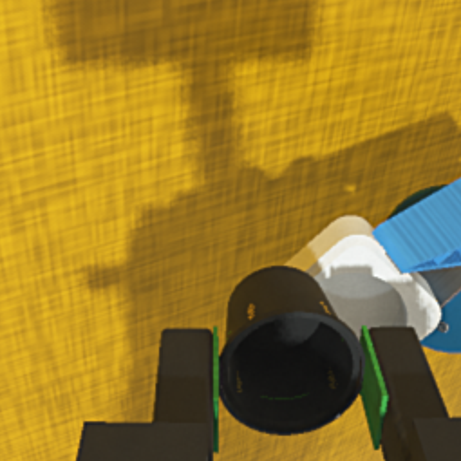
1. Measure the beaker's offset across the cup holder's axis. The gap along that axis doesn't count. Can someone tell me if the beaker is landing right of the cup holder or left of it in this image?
It's landing left of it.
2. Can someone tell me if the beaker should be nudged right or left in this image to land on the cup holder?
It should be nudged right.
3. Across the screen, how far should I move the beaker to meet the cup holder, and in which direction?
18.3 mm to the right
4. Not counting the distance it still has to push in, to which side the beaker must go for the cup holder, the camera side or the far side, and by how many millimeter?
To the far side, 34.4 mm.
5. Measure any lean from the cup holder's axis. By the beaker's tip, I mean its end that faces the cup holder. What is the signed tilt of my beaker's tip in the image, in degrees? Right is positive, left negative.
-3°
